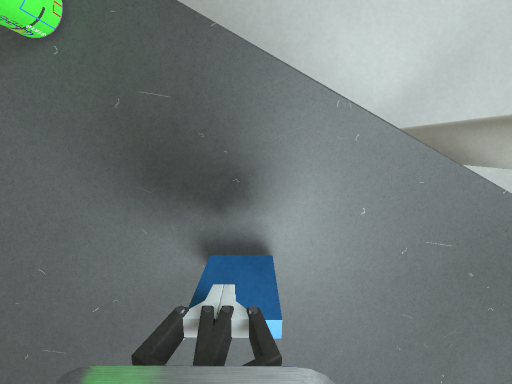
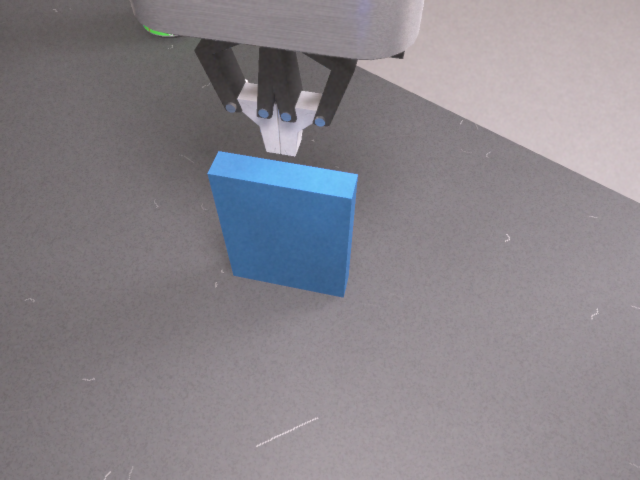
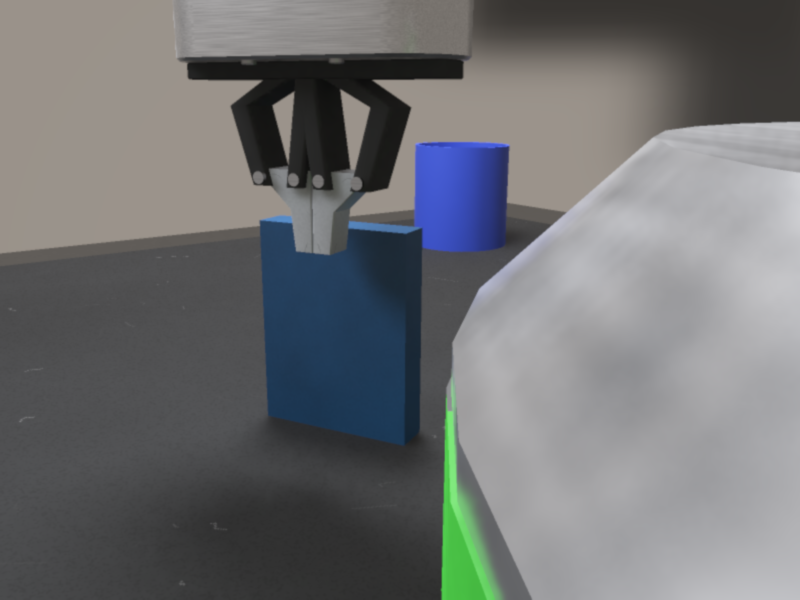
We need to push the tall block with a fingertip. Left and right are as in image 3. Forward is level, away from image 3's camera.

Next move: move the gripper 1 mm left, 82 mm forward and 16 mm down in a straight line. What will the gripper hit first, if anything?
The tall block
